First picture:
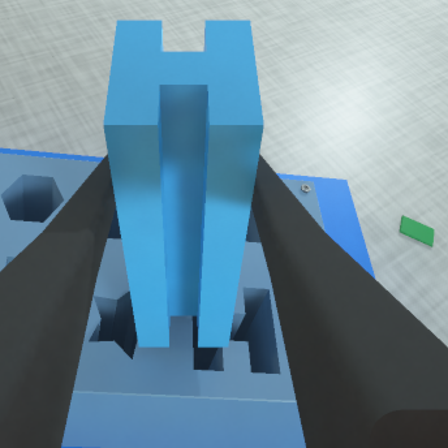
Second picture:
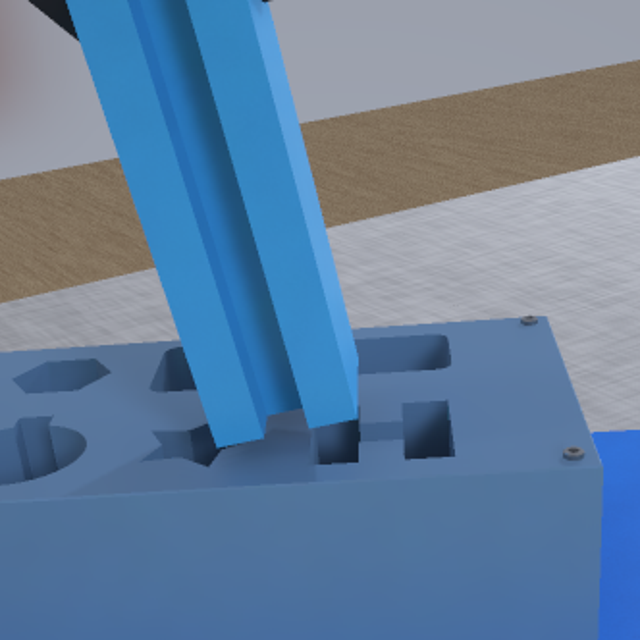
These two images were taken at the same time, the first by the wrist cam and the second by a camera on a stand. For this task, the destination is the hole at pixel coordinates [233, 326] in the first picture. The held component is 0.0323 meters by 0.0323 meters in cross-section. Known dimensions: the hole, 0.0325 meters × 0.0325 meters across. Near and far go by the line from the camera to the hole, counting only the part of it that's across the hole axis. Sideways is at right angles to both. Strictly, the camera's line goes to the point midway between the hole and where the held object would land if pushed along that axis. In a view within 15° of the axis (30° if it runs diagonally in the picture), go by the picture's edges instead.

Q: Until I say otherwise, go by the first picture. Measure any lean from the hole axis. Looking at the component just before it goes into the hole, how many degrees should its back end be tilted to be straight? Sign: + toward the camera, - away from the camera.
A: -7.6°

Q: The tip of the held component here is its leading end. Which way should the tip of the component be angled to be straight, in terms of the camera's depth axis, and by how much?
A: Toward the camera, 7.6°

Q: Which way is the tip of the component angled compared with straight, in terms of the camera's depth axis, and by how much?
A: Away from the camera, 7.6°

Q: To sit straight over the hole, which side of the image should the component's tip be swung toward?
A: Left

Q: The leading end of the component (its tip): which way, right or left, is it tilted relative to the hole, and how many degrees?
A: Right, 6.5°

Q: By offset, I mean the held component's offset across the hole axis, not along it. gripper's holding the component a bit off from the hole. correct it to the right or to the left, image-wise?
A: to the right

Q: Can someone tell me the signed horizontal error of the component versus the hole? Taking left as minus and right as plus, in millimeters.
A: -21 mm

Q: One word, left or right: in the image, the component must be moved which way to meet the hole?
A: right
